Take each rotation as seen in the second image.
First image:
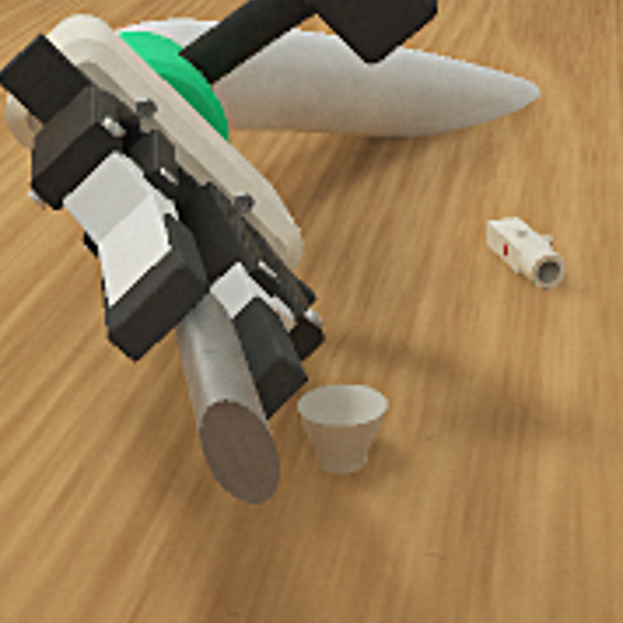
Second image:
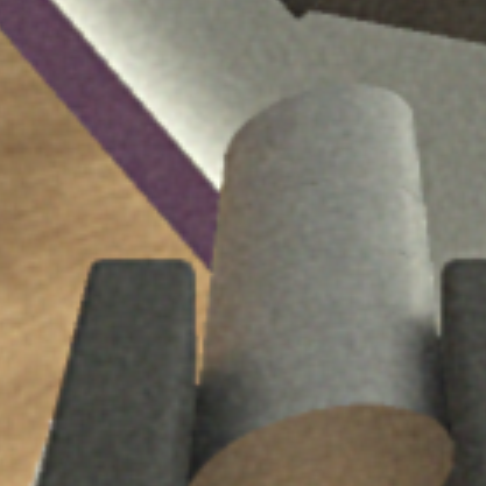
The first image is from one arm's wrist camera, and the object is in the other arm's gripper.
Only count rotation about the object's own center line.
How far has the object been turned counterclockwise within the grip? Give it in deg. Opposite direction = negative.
19
